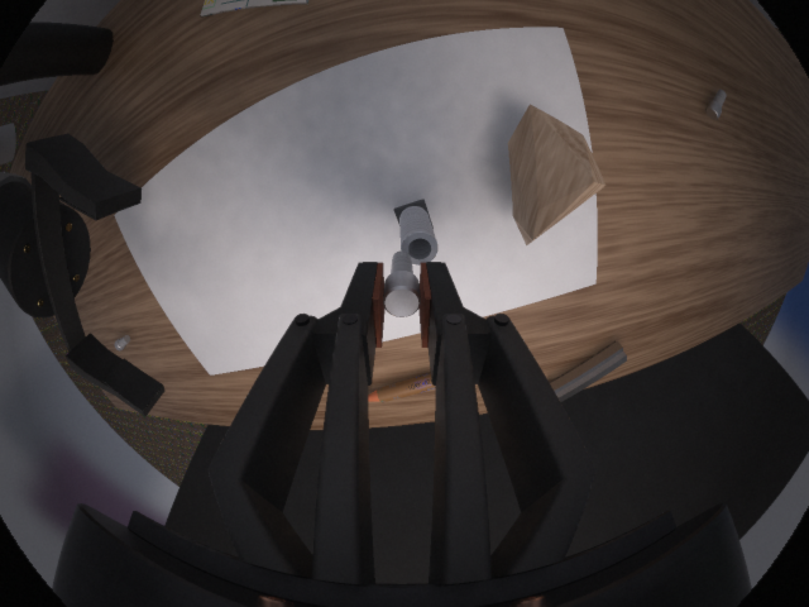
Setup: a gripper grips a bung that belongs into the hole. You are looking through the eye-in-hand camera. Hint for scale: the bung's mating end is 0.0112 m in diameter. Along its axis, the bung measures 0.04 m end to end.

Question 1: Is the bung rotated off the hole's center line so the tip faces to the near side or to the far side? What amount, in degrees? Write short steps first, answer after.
If it were straight, the bung would be seen about 28° from end-on
It's seen about 26° from end-on
Its tail end leans 28 - 26 = 2° to the near side, so its tip points to the far side
Answer: far side, 2 degrees
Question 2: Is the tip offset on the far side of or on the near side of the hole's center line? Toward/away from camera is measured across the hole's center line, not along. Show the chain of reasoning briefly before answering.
Tip at [401, 259], hole at [419, 249]
Gap along the axis ≈ 0.3 mm
Pushed straight in, it lands at [401, 259]
Its miss has a component of 8.1 px to the far side
Scale that way ≈ 1.71 px/mm
Offset = 8.1 / 1.71 = 4.7 mm
Answer: far side
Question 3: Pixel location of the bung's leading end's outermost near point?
[400, 250]
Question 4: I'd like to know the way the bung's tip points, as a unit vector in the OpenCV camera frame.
[0.00, -0.54, 0.84]
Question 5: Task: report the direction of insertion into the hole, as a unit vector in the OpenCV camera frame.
[-0.02, -0.56, 0.83]
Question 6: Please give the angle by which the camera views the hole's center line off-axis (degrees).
26 degrees
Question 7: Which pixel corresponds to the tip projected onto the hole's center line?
[419, 249]
